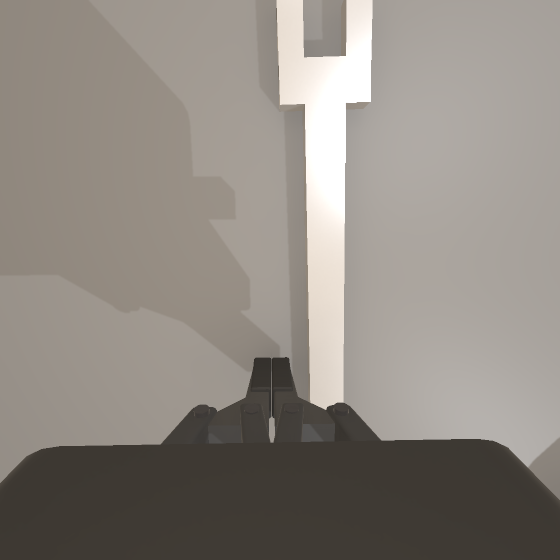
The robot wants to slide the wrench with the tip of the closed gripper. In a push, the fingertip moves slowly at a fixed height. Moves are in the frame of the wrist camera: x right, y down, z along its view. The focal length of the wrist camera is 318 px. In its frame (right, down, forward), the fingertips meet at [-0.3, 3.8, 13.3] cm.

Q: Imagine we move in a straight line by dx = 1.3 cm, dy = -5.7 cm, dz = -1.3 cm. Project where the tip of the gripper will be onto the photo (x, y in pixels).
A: [304, 228]

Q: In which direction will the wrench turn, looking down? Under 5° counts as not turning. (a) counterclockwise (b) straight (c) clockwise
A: b
